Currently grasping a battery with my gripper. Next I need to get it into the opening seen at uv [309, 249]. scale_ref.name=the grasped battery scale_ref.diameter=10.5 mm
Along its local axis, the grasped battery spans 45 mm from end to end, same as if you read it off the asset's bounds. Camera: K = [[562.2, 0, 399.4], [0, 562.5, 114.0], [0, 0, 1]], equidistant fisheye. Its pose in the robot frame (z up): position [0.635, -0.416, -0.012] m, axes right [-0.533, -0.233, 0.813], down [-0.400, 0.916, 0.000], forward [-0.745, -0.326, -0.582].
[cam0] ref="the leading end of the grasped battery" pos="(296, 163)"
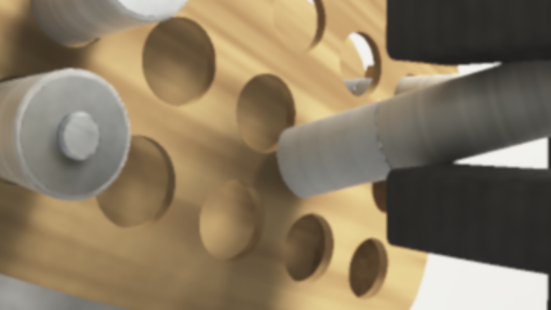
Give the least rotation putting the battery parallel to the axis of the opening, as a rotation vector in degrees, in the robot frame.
[-20, 7, 0]

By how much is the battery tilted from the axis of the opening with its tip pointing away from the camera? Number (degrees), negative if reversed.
-10

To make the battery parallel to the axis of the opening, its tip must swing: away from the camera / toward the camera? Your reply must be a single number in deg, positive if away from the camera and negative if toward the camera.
10

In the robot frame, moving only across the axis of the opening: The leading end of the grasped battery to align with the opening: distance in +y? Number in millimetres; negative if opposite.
11

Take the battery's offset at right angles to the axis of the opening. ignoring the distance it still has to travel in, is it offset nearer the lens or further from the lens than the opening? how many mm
nearer the lens, 7 mm

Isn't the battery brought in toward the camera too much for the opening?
Yes

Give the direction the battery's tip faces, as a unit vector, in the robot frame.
[0.11, 0.33, -0.94]

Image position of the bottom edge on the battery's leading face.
(300, 197)

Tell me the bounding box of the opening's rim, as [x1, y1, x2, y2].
[283, 213, 334, 284]

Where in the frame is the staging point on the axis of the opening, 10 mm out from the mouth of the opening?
(359, 259)

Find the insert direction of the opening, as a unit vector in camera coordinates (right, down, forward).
[-0.81, 0.00, 0.58]

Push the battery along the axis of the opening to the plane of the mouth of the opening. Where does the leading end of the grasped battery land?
(288, 162)

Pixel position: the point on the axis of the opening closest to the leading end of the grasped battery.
(318, 250)
